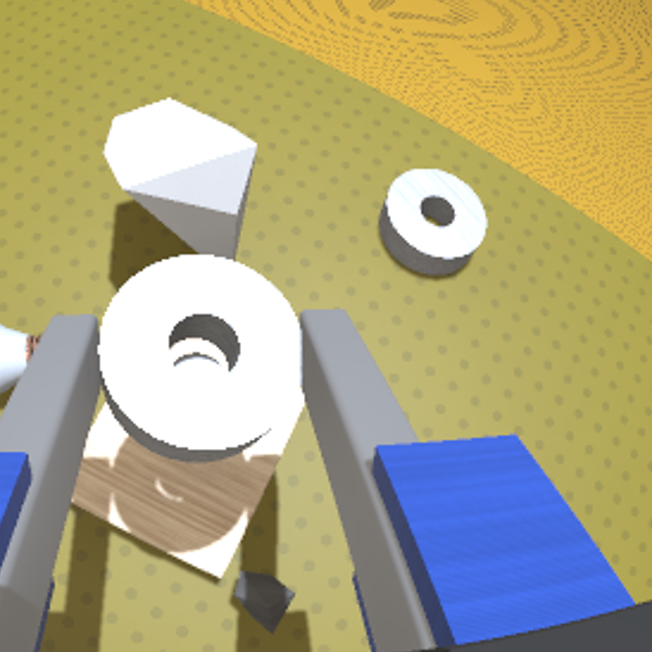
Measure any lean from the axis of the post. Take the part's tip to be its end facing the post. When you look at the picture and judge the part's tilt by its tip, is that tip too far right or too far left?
The tip is too far left.
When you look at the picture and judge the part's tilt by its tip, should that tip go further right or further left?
The tip should go further right.
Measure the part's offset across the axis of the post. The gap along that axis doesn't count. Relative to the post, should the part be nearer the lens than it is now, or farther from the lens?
Nearer
